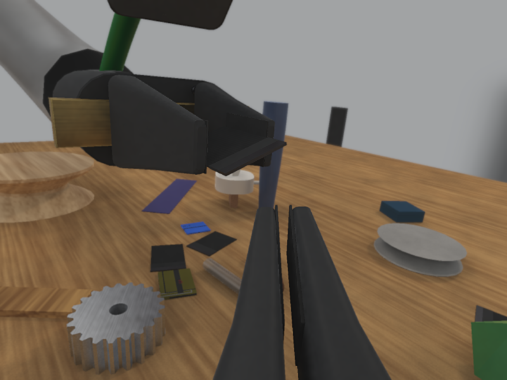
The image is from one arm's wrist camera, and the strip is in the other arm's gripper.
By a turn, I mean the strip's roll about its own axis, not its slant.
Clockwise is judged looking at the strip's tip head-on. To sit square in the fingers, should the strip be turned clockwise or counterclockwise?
Clockwise
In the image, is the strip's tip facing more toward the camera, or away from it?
Toward
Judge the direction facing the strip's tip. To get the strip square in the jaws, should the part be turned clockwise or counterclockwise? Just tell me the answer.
Clockwise
